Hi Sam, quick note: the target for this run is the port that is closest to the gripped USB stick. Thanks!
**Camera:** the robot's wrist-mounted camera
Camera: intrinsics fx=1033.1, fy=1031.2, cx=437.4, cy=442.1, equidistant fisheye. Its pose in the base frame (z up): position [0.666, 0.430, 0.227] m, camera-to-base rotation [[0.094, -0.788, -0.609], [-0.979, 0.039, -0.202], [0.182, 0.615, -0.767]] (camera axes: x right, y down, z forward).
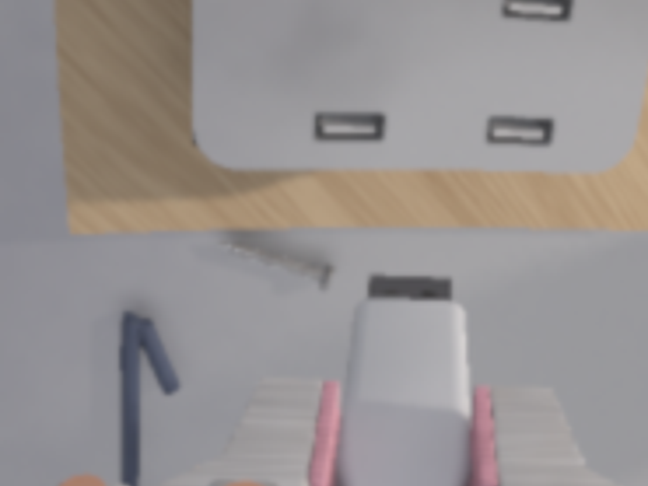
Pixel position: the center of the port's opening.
[349, 127]
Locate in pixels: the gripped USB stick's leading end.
[410, 289]
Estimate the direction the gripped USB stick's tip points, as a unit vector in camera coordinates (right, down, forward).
[-0.01, -0.58, 0.81]
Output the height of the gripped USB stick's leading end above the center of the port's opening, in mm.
50
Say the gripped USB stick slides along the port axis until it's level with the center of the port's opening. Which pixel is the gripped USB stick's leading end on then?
[367, 159]
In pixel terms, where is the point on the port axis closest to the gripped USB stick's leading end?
[387, 249]
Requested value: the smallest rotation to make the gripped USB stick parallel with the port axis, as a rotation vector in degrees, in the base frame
[10, -2, 0]
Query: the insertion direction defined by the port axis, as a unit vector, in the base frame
[0.00, 0.00, -1.00]
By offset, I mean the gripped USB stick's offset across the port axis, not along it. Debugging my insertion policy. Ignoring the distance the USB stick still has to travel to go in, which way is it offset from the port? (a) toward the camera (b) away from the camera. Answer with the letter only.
b
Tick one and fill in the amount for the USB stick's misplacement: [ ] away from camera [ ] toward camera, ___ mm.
Away from camera, 7 mm
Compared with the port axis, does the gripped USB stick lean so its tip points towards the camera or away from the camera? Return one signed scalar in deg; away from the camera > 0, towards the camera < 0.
5
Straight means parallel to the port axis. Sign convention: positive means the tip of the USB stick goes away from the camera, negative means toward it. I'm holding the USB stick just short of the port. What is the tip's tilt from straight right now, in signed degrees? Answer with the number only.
5
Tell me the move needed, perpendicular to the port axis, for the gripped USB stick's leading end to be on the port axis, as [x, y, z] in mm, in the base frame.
[6.6, 3.8, 0.0]
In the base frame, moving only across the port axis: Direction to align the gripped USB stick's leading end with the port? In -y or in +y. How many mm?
4 mm +y
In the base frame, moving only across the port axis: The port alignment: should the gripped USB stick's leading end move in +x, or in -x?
+x
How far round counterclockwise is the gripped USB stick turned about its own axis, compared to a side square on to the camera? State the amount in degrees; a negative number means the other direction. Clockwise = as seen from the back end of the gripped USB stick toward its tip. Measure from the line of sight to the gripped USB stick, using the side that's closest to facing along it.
0
